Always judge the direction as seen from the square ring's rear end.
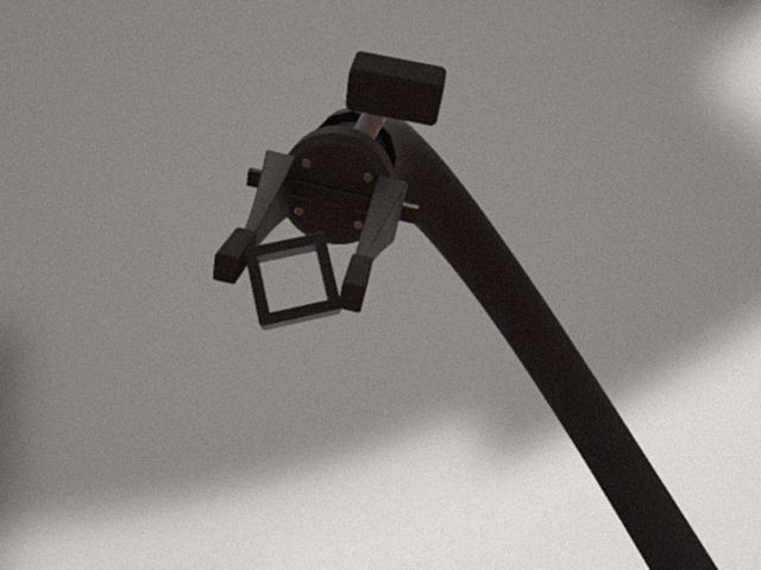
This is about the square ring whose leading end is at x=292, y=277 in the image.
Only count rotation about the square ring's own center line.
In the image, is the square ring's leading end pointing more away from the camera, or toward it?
toward
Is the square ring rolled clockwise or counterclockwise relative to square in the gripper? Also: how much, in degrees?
26° clockwise
